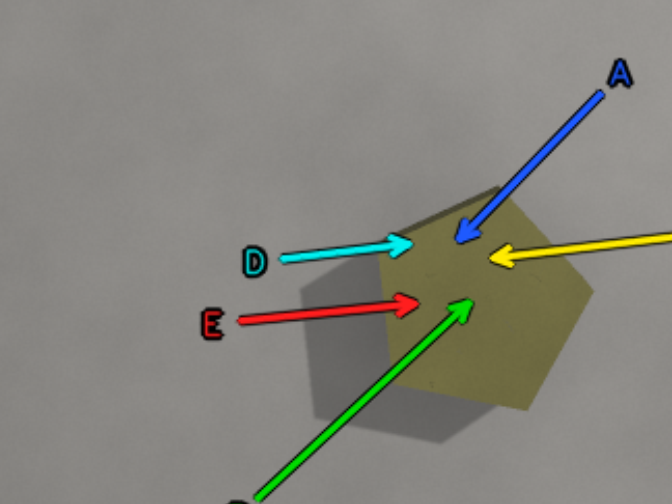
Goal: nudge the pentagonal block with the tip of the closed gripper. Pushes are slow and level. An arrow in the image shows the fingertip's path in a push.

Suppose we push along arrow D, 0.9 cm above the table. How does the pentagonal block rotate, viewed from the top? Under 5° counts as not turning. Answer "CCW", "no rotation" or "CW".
CW
